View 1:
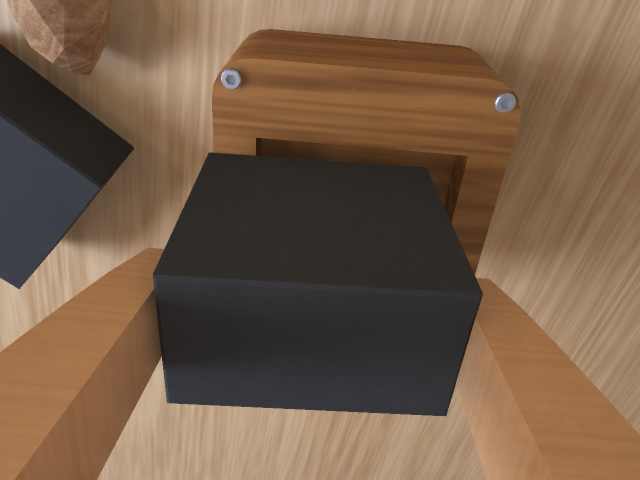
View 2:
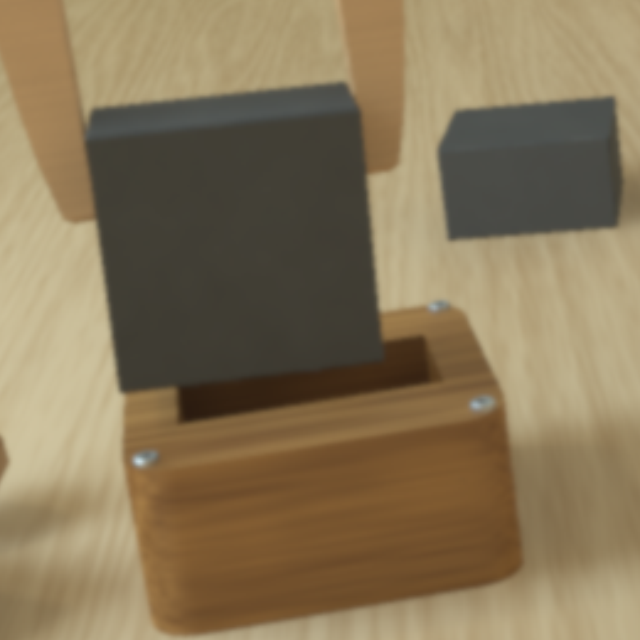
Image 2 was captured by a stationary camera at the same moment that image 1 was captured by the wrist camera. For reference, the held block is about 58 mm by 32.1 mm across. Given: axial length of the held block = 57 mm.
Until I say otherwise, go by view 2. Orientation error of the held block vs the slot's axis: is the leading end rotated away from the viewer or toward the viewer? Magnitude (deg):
Toward, 1°
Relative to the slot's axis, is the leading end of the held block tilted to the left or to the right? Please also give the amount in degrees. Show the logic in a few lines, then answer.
Leading end at (249,356)
50 mm back along its center line: (225,140)
If it were straight, that would be at (216,142)
The difference has a component of 9.2 px to the right
At about 4.61 px/mm, that's 9.2 / 4.61 = 2.0 mm
Its tail end leans asin(2.0 / 50) = 2° that way, so its leading end points to the left
Answer: Left, 2°
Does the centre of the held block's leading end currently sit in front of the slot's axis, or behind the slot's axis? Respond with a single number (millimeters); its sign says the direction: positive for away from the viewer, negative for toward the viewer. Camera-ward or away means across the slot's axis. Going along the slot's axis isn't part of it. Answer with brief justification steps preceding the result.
View 2: leading end at (249,356), slot at (305,377)
View 1: leading end at (314,211), slot at (355,199)
Let g be the gap along the axis, d the offset away from view 2's camera, and s the offset to the right in view 2
s ≈ -11.8 mm
In view 2 it looks 6.8 mm out along the axis: 0.94 g + 0.35 d = 6.8
In view 1 it looks 2.8 mm out along the axis: 0.47 g - 0.87 d + 0.14 s = 2.8
Solving: g = 7.6 mm, d = -1.0 mm
Answer: -1.0
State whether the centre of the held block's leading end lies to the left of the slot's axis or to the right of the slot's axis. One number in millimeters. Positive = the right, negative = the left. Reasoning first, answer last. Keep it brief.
Leading end at (249,356), slot at (305,377)
Gap along the axis ≈ 7.7 mm
Pushed straight in, it lands at (254,387)
Its miss has a component of 52.0 px to the left
Scale that way ≈ 4.43 px/mm
Offset = 52.0 / 4.43 = 11.7 mm
Answer: -11.7
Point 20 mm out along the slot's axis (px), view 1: (357,235)
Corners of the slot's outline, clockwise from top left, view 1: (256,137), (467,155), (443,254), (254,239)
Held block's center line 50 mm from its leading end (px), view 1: (313,329)
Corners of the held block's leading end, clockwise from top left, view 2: (124,350), (367,321), (381,362), (122,393)
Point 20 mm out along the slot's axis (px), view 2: (293,295)
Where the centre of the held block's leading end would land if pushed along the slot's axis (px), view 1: (315,199)
